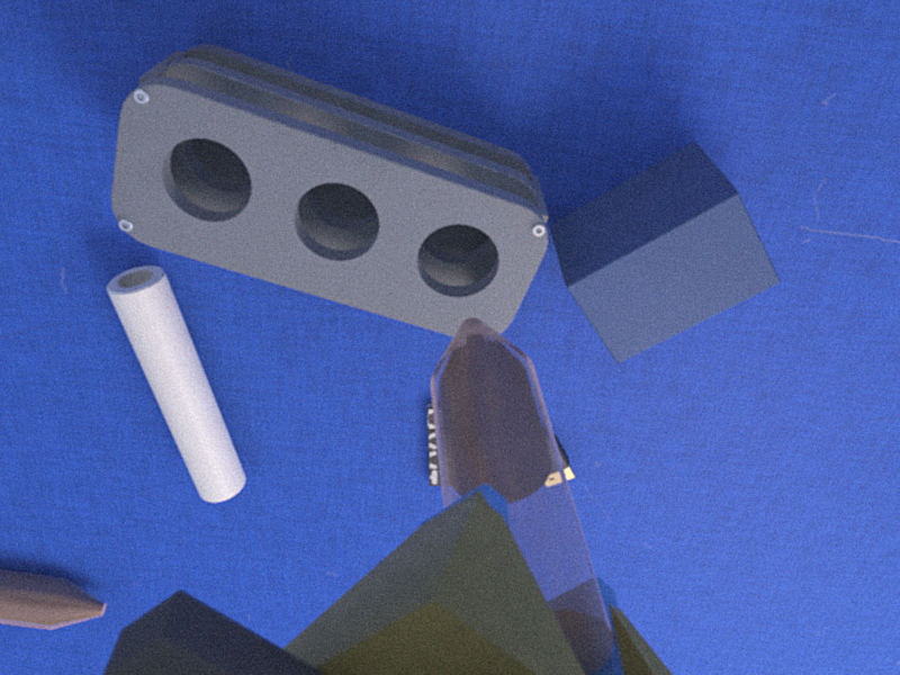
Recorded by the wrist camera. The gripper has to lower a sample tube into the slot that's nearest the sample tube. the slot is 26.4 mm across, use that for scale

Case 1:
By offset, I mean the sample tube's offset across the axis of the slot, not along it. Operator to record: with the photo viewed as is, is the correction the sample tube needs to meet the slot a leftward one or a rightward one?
Leftward
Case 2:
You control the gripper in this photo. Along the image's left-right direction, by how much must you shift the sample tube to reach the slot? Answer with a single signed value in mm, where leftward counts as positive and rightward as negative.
+3.4 mm
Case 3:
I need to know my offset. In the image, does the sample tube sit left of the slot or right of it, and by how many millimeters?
Right of it, 3.4 mm
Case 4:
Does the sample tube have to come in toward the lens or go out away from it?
out
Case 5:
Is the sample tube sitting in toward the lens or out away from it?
in
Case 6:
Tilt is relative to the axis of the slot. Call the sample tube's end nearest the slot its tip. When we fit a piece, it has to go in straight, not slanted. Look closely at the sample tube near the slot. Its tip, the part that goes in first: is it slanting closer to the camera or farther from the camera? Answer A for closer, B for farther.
A
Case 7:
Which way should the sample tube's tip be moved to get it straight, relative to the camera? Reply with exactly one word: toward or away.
away
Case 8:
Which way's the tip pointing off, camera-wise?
Toward the camera.
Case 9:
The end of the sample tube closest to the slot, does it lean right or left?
It leans left.
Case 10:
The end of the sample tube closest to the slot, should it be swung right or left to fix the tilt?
It should be swung right.
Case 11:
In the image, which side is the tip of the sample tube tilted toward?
Left
